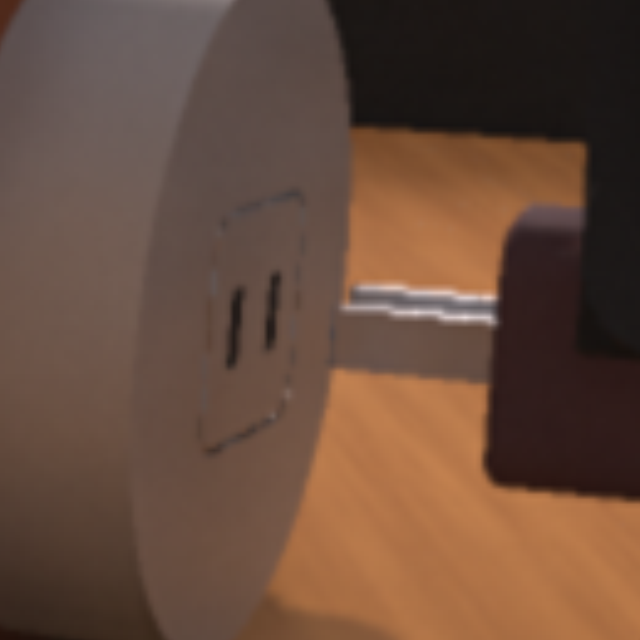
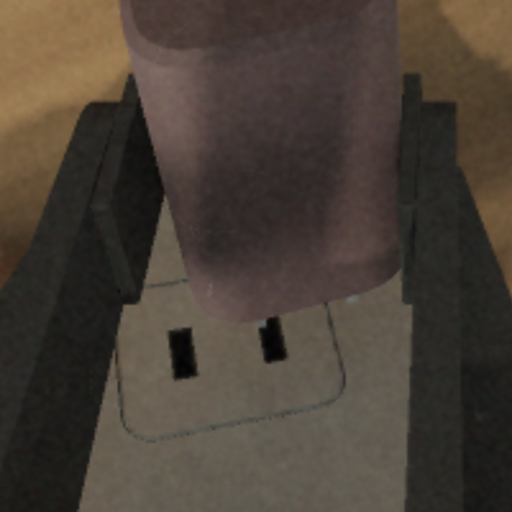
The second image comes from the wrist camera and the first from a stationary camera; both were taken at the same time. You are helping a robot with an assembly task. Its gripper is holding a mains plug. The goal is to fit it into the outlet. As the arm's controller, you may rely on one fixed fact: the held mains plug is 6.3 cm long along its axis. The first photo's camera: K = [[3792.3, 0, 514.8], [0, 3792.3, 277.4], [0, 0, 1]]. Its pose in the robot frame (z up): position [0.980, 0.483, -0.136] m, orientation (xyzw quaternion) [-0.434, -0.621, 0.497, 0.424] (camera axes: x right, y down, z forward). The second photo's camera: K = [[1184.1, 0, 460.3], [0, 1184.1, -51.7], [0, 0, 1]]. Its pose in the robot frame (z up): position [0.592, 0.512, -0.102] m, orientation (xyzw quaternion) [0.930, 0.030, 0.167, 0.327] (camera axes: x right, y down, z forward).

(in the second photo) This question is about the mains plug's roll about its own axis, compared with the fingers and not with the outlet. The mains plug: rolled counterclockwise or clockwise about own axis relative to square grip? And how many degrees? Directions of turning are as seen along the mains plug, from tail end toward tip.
17° counterclockwise
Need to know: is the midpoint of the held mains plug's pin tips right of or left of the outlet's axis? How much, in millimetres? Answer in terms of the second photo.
10.1 mm right
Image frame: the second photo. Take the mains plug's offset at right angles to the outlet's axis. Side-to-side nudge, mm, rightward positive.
-10.1 mm
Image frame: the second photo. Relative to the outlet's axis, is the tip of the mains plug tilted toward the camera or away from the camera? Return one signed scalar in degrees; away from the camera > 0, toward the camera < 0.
+2
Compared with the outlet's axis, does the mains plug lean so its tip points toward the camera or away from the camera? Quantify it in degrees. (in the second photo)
2° away
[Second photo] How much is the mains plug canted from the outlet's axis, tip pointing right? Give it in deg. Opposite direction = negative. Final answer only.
+8
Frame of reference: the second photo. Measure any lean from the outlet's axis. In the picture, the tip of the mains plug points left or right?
right
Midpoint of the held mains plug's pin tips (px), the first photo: x=339, y=325
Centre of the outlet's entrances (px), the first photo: x=253, y=319
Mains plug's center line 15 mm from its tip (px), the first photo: x=489, y=340
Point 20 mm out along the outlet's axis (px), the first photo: x=440, y=345
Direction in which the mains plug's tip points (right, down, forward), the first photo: [-0.99, -0.10, 0.08]
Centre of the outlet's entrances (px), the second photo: x=227, y=345
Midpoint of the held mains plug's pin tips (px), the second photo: x=303, y=296
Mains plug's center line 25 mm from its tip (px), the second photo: x=285, y=184
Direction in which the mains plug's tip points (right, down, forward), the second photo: [0.00, 0.76, 0.65]
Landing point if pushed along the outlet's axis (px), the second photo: x=298, y=346
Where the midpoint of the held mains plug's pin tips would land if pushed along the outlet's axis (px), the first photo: x=226, y=310
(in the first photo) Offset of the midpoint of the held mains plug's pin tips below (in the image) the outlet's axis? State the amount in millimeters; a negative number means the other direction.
-0.6
